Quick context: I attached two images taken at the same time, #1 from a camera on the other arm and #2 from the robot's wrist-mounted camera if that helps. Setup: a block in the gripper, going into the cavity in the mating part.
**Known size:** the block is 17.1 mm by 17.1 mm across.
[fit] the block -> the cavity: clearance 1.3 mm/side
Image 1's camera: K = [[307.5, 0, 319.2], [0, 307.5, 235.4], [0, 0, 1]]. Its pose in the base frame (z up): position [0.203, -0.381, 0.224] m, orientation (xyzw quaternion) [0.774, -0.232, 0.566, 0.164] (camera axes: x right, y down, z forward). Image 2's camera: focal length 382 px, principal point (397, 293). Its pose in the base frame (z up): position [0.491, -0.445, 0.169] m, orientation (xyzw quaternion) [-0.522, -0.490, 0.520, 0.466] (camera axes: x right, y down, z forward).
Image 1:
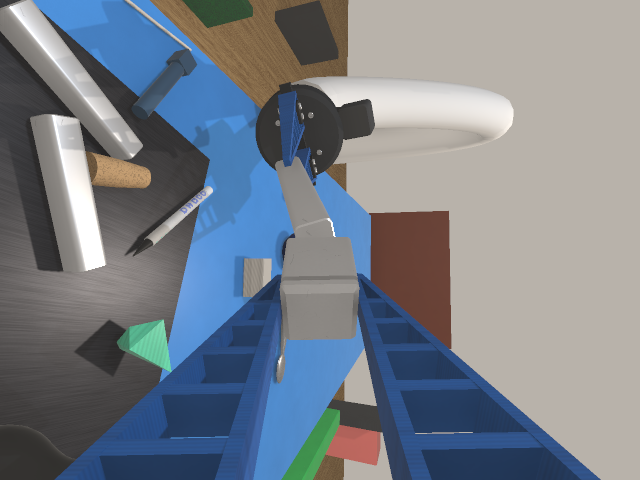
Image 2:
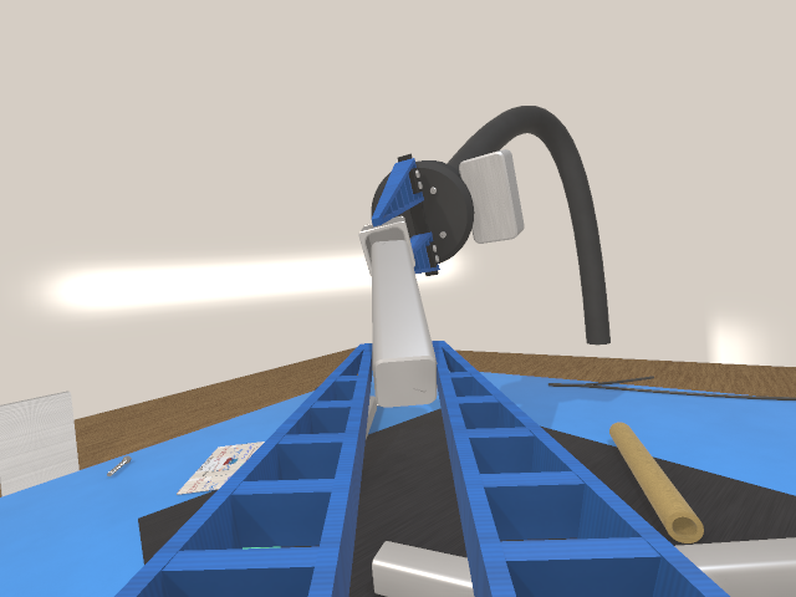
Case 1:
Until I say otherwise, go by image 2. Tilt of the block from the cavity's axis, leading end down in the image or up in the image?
up
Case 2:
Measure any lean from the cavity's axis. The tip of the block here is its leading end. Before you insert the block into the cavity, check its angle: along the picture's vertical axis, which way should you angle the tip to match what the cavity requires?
Down
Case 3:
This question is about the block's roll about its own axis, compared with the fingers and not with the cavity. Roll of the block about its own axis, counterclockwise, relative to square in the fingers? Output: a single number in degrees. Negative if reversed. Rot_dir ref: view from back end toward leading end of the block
0.8
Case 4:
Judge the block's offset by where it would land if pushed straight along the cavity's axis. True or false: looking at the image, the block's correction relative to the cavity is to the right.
False
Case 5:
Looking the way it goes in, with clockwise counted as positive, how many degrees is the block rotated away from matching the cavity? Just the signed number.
+11.2
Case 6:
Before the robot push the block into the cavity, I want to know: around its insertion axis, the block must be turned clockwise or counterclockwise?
Counterclockwise
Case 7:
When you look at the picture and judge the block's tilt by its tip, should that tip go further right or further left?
The tip should go further right.
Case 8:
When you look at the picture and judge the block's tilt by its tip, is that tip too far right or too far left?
The tip is too far left.
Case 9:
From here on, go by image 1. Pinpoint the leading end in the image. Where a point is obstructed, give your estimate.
(316, 238)
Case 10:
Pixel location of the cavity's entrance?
(319, 262)
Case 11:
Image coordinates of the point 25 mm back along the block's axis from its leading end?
(306, 212)
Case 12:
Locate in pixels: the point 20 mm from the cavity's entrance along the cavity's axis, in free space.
(318, 236)
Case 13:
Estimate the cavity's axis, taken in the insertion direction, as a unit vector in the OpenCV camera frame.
[0.01, 0.52, -0.85]
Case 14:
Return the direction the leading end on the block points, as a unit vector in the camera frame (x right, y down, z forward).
[0.21, 0.52, -0.83]
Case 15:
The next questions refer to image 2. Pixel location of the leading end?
(390, 257)
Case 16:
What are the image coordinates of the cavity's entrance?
(387, 250)
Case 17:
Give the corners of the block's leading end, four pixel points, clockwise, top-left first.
(372, 242), (406, 240), (407, 271), (375, 273)
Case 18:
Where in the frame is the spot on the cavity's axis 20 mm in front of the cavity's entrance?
(386, 258)
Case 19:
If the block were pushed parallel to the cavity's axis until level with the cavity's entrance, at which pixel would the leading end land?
(390, 251)
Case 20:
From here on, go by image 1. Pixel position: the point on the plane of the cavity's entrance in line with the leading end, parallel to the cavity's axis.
(316, 259)
